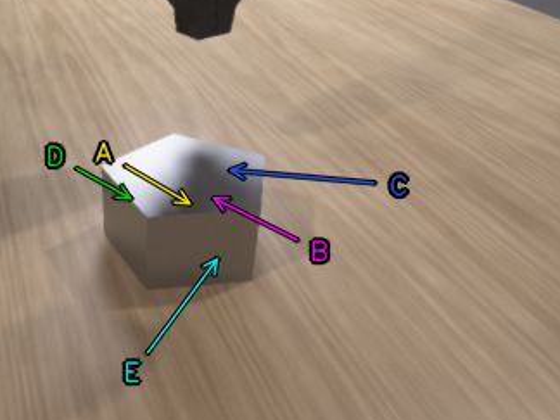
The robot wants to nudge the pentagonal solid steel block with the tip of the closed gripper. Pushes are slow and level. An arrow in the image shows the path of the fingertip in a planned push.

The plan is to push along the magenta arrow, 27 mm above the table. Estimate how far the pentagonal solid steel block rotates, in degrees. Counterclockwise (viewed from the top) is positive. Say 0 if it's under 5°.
0
